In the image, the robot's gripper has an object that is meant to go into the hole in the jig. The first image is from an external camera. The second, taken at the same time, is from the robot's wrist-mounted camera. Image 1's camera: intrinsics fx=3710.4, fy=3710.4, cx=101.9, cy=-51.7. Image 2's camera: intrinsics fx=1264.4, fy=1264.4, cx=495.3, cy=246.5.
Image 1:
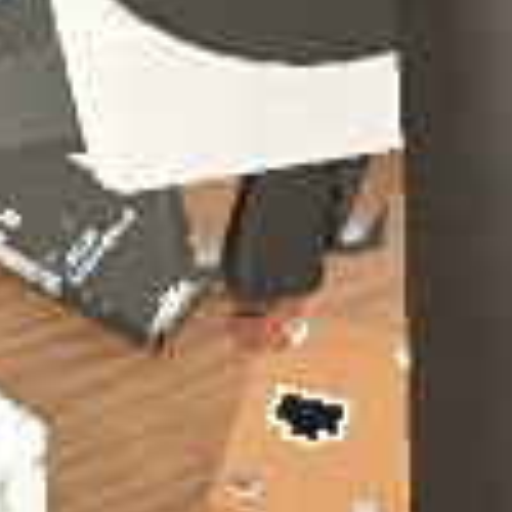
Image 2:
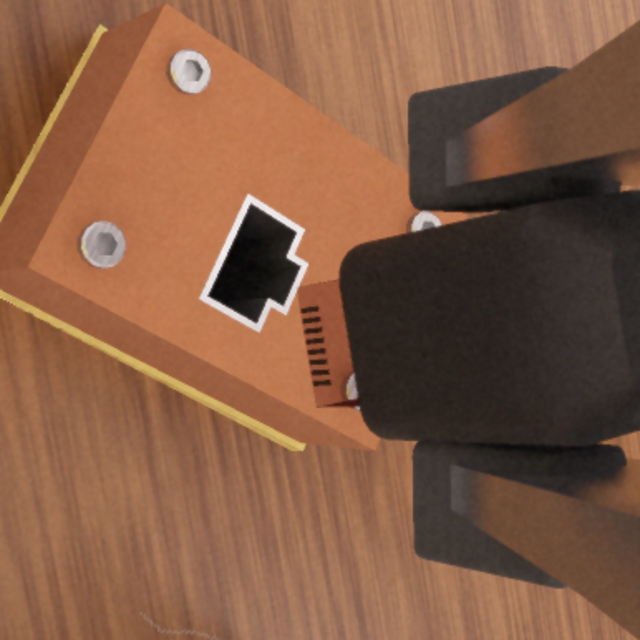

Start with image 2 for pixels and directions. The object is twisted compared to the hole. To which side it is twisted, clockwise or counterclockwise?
Counterclockwise
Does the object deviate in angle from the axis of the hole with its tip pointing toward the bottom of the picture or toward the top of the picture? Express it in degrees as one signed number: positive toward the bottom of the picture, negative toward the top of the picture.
+3
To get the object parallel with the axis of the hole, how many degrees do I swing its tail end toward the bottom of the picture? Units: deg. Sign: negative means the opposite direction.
+3
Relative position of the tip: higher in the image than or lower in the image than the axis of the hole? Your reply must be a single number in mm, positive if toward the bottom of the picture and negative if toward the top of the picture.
+8.6
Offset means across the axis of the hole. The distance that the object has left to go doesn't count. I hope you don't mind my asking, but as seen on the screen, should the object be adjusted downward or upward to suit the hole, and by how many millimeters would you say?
Upward, 8.6 mm
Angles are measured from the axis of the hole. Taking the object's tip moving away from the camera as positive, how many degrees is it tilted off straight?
5°
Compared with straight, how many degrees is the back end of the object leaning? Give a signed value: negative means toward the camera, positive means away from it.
-5°
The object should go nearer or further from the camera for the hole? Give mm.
Further, 3.9 mm.
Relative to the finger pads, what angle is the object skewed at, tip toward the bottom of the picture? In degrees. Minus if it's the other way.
+4
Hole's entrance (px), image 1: [309, 413]
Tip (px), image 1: [262, 331]
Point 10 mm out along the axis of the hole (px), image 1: [312, 380]
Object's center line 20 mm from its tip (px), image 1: [270, 253]
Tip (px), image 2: [335, 341]
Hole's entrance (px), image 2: [253, 263]
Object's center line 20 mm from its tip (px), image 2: [448, 330]
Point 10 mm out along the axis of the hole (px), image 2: [300, 258]
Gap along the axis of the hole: 21.9 mm
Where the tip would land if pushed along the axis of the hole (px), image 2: [226, 342]
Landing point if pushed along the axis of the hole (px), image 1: [257, 404]
